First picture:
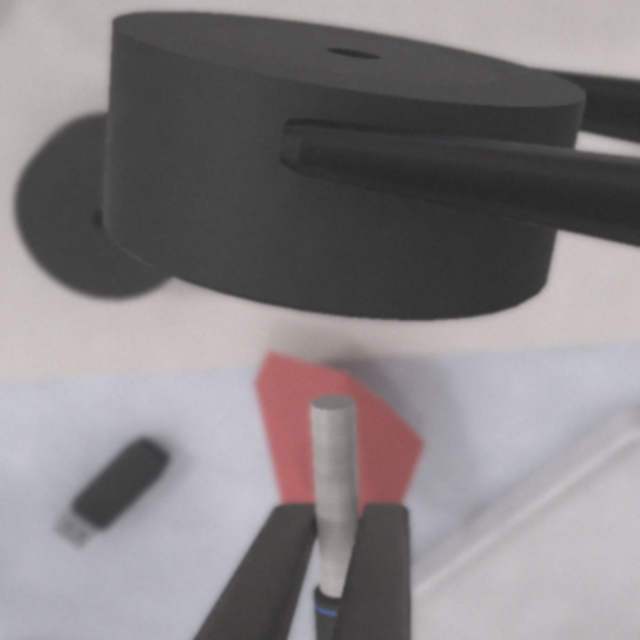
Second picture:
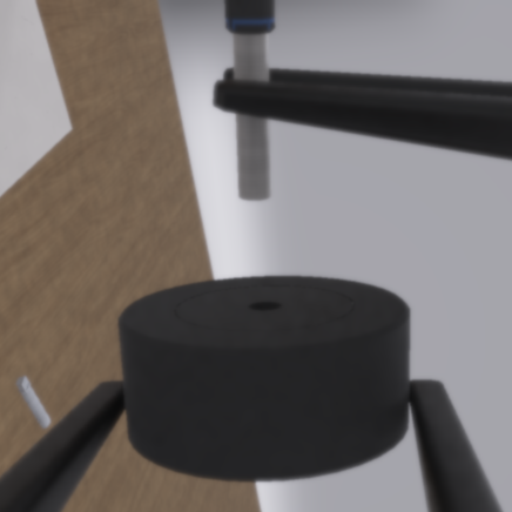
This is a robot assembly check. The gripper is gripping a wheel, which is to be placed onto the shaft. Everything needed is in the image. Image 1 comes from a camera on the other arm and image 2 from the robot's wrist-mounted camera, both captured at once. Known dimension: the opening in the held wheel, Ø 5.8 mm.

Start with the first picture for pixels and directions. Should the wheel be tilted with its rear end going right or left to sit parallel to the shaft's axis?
left
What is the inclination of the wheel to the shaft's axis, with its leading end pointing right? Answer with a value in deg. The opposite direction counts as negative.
-10
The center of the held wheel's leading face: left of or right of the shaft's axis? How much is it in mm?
right, 0.4 mm
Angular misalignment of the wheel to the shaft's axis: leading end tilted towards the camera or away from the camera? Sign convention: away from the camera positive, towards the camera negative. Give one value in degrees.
3
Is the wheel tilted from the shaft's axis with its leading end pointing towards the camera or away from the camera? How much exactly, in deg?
away, 3°
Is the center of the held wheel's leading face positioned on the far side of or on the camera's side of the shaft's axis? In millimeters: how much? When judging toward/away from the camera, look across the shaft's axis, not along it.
camera's side, 1.4 mm
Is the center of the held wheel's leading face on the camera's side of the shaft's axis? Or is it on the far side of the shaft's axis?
camera's side
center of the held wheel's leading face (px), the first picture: (329, 245)
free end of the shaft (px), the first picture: (332, 402)
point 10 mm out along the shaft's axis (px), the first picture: (328, 321)
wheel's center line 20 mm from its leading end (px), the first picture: (352, 61)
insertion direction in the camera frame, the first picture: [0.02, 0.93, 0.38]
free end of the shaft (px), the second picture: (254, 195)
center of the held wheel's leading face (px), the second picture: (264, 306)
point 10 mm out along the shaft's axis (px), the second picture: (256, 254)
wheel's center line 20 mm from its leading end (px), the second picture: (269, 415)
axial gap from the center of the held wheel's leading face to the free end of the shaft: 19.2 mm
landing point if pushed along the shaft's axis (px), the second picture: (262, 197)
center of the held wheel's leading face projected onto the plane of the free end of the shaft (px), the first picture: (336, 406)
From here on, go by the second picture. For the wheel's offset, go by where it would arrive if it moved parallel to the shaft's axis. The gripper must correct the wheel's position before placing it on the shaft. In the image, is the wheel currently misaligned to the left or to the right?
To the right
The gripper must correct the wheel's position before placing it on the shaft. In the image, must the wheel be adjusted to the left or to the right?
To the left
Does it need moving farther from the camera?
Yes.
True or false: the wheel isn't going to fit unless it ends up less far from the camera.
False
